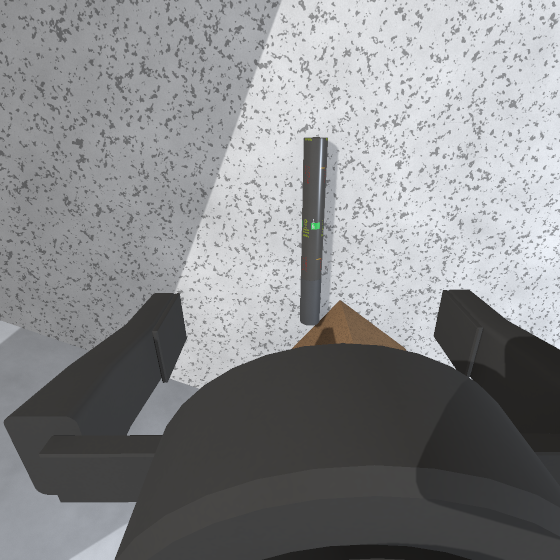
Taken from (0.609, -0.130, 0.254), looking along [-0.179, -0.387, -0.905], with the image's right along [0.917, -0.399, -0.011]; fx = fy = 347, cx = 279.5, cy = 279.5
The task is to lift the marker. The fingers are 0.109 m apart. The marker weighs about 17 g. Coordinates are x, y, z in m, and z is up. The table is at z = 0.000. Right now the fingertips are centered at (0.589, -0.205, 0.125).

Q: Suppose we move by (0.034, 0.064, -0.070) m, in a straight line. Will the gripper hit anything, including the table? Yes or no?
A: No

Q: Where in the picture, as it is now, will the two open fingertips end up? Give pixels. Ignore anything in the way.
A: (213, 128) and (421, 124)
